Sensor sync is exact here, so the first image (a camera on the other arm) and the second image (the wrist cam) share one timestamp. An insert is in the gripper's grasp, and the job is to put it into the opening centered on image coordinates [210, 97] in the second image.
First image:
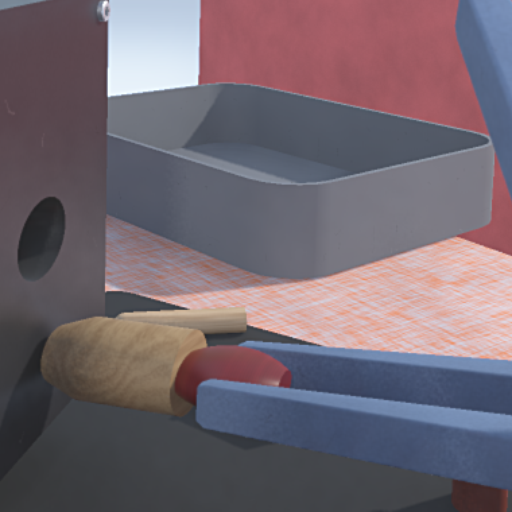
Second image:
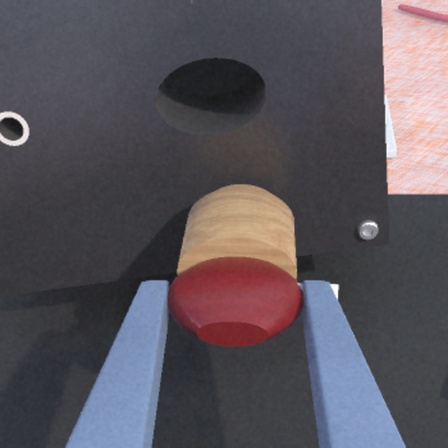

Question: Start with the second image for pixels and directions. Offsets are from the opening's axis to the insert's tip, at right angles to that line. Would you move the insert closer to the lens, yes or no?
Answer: Yes

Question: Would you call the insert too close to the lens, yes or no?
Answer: No

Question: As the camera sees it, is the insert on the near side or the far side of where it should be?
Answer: the far side

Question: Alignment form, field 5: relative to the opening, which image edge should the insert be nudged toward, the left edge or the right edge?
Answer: Left edge

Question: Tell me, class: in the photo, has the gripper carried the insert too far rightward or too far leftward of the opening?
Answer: It has carried it too far rightward.

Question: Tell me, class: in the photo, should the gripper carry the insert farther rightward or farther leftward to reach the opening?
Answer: It should carry it farther leftward.

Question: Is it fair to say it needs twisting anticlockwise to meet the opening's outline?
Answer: Yes

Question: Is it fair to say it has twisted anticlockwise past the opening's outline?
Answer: No

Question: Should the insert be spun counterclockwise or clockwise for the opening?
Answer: Counterclockwise

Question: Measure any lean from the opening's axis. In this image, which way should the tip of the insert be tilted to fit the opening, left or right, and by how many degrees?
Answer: Left, 3 degrees

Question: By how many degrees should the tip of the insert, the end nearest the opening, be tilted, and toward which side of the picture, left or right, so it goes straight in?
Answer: 3° to the left

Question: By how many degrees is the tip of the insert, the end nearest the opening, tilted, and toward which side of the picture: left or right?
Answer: 3° to the right
